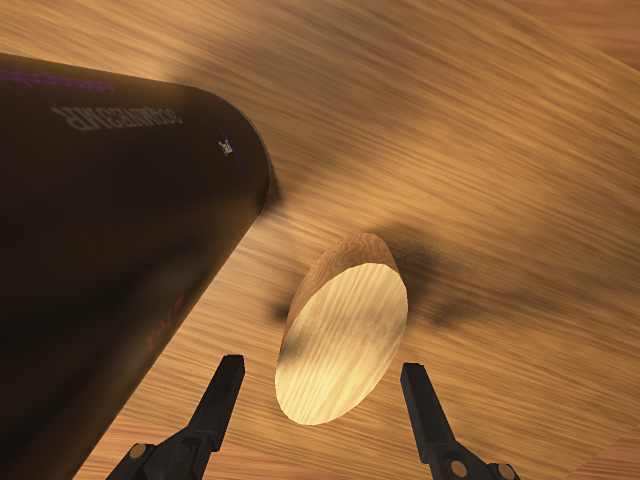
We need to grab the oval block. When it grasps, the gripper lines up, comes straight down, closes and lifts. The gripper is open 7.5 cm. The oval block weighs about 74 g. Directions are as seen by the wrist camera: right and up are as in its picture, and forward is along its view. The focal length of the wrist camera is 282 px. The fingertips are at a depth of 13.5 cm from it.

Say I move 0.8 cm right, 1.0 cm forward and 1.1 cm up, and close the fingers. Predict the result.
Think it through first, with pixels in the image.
Open fingertips: (264, 333) and (410, 340)
Their height above the table: 1.5 cm
Way in: clear.
The fingers overlap it by 1.5 cm from their tips.
Width at the pads: 5.3 cm
Once gripped, the pads press on it about 10° from head-on.
Weight: about 74 g
Center of mass: (335, 333), 0.2 cm horizontally from the middle of where it's gripped
The pads can hold that.
Answer: It's held firmly, and lifts cleanly.

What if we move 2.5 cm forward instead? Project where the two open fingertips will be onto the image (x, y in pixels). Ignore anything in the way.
(256, 344) and (388, 350)

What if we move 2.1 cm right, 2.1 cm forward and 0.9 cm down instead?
(291, 362) and (427, 369)
